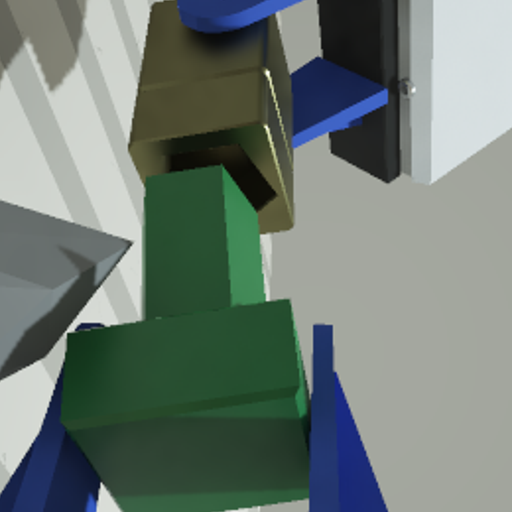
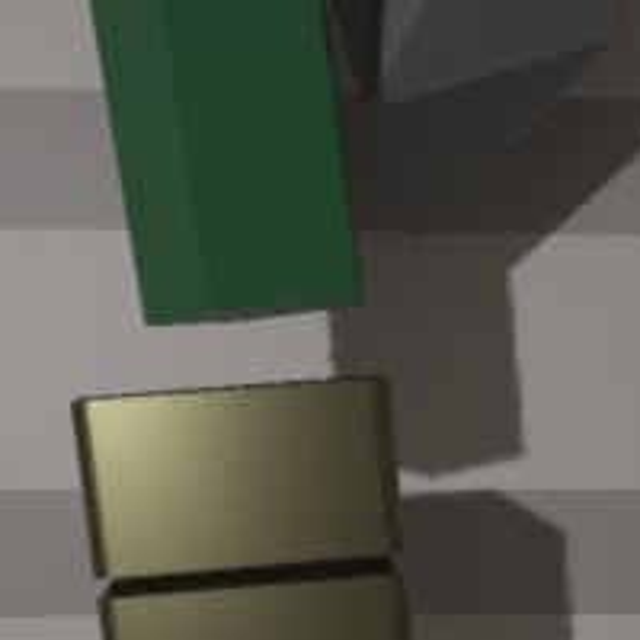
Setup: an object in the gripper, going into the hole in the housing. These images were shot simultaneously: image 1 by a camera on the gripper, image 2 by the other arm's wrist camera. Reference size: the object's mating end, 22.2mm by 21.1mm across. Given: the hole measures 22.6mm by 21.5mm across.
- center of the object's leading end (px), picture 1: (195, 208)
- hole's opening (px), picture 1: (214, 190)
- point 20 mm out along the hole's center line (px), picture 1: (209, 265)
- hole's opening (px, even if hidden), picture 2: (241, 397)
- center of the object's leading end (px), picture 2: (265, 312)
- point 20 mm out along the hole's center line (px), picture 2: (216, 175)
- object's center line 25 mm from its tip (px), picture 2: (222, 27)
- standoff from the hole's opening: 7.9 mm
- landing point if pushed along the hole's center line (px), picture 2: (274, 397)
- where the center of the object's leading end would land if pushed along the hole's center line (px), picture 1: (197, 180)
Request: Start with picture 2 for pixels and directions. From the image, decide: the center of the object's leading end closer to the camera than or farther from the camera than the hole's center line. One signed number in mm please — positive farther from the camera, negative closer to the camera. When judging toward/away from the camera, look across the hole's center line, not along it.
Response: +2.4
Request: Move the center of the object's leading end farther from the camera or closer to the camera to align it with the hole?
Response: closer
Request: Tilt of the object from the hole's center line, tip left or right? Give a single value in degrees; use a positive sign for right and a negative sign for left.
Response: +2.5
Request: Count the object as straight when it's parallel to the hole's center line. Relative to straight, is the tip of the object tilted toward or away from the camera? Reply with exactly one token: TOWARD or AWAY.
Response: AWAY
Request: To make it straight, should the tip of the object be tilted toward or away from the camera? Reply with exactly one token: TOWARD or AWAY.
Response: TOWARD
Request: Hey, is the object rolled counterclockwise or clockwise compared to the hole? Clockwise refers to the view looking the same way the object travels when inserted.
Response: clockwise
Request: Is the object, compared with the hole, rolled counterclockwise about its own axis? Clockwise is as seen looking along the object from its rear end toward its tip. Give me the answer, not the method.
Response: no
